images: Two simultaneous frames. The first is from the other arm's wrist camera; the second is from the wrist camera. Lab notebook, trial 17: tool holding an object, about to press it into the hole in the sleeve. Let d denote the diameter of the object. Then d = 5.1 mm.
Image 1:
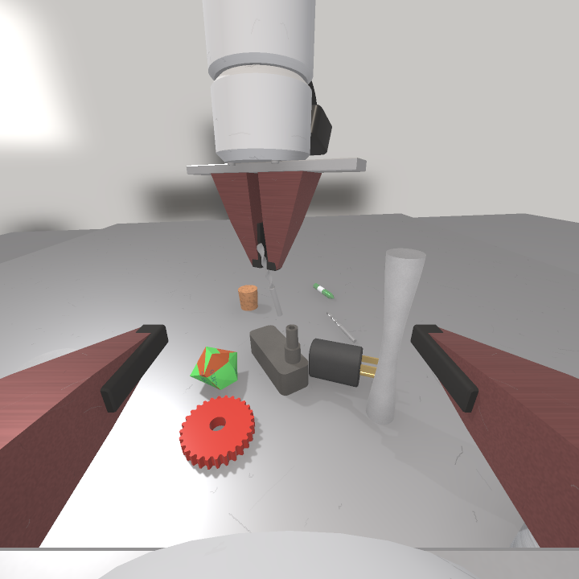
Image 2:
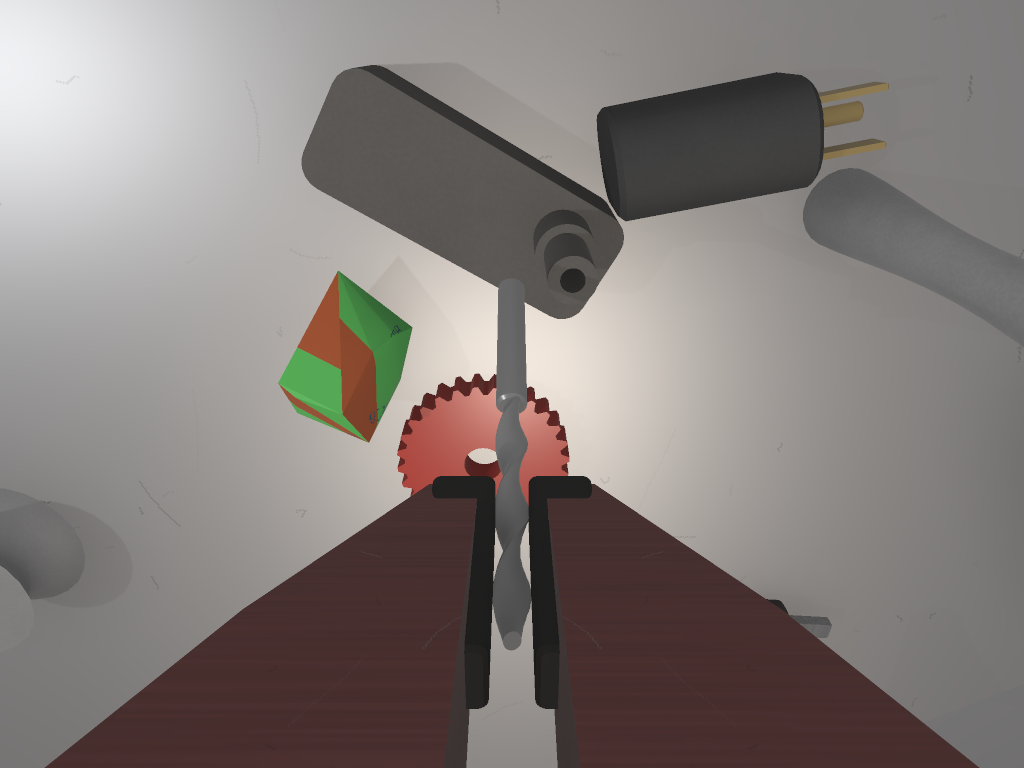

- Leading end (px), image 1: [280, 314]
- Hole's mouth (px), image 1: [291, 327]
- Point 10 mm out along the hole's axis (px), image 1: [291, 317]
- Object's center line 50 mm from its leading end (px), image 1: [266, 269]
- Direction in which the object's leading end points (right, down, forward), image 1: [0.18, 0.75, 0.63]
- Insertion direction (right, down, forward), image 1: [0.03, 0.91, 0.42]
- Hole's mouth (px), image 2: [572, 280]
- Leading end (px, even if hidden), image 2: [511, 287]
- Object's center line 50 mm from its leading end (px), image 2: [511, 497]
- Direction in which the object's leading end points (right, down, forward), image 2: [0.00, -0.70, 0.72]
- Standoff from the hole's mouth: 8.5 mm
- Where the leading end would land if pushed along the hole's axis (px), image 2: [511, 274]
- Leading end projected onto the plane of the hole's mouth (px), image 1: [280, 323]
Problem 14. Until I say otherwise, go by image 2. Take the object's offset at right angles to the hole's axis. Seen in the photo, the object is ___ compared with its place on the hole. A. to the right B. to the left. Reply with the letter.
B
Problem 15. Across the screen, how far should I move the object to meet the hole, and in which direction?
12.4 mm to the right
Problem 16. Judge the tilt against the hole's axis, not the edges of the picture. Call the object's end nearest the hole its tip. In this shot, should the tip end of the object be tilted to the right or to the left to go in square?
It should be tilted to the left.
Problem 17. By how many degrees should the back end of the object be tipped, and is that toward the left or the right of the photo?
2°, toward the right.
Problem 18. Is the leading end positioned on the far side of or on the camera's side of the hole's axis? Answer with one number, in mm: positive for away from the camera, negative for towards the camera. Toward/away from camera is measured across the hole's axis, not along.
-3.2
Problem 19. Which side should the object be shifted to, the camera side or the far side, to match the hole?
The far side, 3.2 mm.
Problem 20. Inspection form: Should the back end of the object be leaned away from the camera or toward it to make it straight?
The back end should be leaned 18° toward the camera.
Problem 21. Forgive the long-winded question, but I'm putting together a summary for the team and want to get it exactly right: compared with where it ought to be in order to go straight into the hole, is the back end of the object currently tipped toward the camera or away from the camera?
Away
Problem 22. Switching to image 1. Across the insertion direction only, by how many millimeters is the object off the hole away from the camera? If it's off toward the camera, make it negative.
+8.0 mm
